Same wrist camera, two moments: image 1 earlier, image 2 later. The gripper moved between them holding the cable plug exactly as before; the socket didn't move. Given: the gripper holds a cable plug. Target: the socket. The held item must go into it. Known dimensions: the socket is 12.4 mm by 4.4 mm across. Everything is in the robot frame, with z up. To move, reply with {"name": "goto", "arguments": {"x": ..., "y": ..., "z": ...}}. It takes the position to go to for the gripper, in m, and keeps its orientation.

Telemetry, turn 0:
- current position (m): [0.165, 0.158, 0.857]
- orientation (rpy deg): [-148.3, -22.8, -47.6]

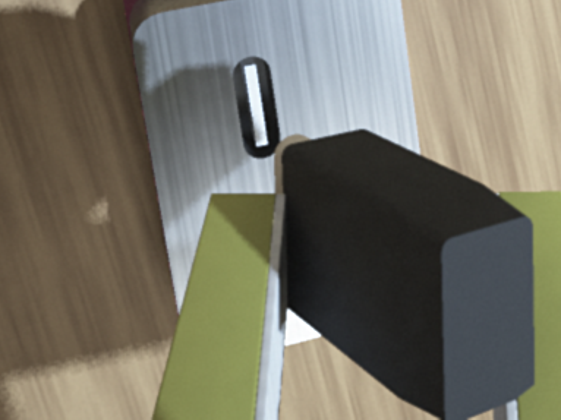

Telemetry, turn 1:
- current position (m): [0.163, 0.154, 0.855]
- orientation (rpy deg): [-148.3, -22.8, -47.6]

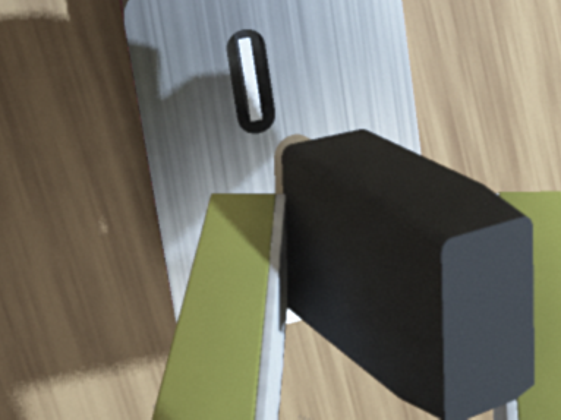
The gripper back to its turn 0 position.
{"name": "goto", "arguments": {"x": 0.165, "y": 0.158, "z": 0.857}}
